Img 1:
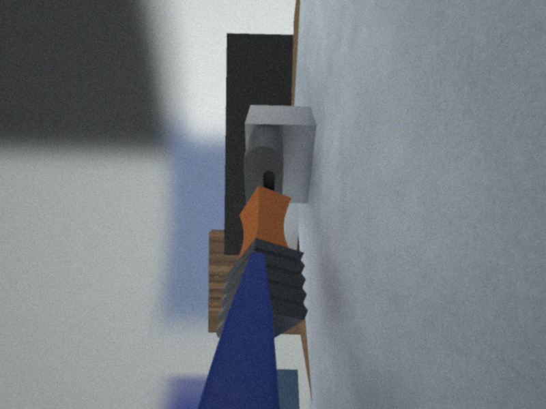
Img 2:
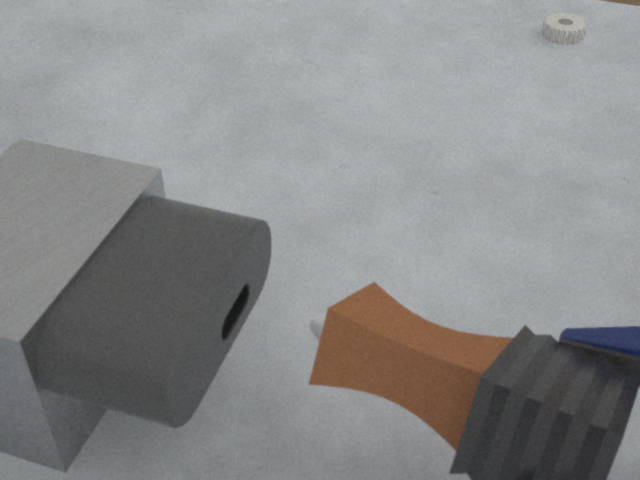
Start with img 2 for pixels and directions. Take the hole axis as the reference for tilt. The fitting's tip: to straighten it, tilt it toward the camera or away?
Toward, by 8°.
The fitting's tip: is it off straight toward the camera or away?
Away, by 8°.
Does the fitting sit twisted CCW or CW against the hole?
It sits twisted 26° CW.
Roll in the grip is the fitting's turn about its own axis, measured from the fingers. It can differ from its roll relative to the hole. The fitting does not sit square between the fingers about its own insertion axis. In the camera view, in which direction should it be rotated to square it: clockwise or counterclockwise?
Counterclockwise
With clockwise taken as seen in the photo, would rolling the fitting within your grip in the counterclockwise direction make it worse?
No
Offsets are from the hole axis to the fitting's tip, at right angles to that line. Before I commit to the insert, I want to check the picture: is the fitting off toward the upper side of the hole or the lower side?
It's off toward the upper side in the picture.
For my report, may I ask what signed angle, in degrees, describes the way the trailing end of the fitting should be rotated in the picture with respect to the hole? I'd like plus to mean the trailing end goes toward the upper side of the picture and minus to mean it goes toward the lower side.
+9°
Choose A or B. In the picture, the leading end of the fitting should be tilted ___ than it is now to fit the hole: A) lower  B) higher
A
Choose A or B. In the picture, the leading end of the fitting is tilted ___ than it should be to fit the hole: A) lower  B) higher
B
